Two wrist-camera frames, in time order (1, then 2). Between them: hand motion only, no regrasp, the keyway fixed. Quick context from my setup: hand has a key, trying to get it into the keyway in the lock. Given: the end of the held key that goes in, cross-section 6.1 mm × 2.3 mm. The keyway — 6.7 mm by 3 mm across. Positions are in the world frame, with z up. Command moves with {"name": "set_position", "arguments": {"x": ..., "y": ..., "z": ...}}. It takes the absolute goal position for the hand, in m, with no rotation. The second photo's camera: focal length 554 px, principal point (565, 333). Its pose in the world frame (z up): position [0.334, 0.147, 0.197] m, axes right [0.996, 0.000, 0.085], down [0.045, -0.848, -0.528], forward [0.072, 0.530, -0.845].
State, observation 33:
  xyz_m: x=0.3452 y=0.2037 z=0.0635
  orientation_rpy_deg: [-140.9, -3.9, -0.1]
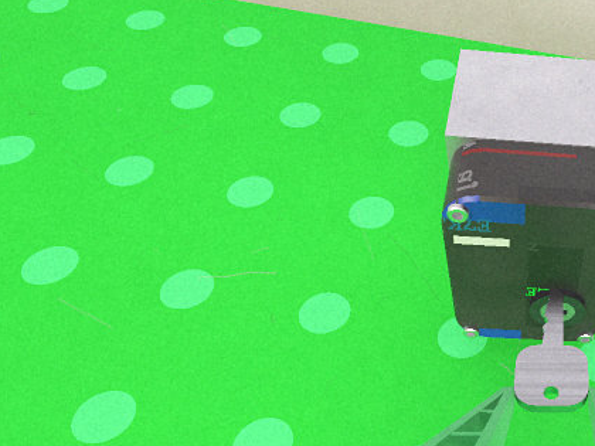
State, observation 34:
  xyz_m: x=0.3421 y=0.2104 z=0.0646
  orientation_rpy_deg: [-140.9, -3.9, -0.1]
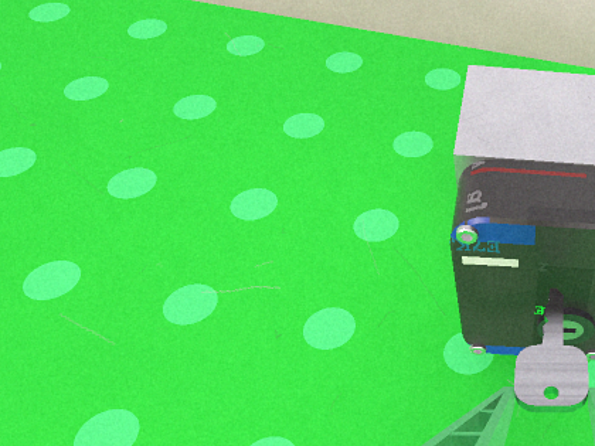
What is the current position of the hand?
x=0.3421 y=0.2104 z=0.0646
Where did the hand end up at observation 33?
x=0.3452 y=0.2037 z=0.0635
